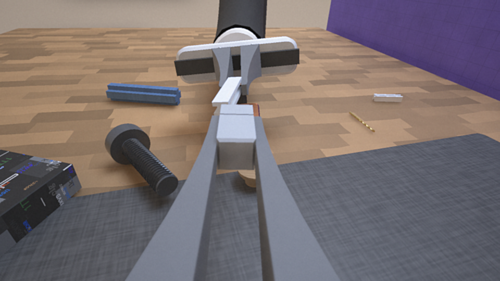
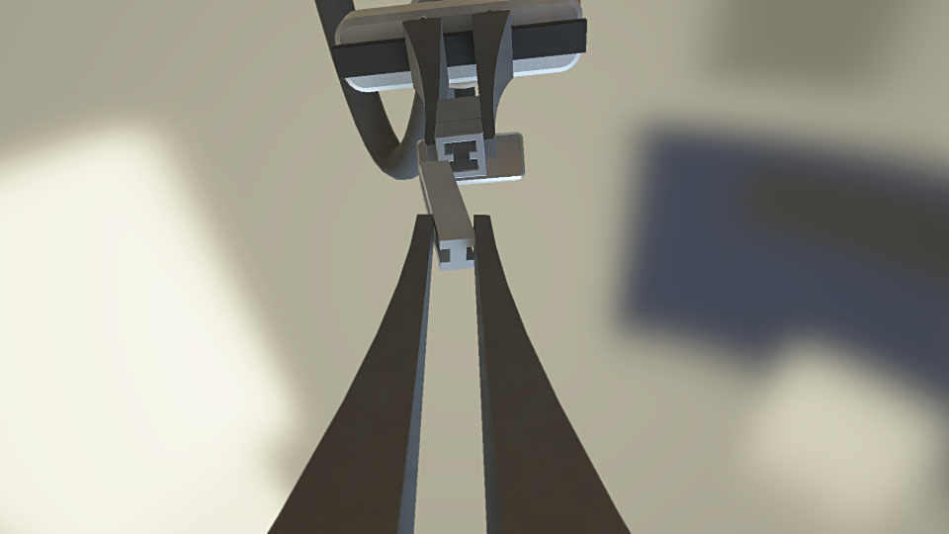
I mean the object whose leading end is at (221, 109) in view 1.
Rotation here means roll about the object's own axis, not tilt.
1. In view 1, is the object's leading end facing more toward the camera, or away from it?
toward
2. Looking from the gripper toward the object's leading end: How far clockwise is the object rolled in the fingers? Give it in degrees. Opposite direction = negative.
0
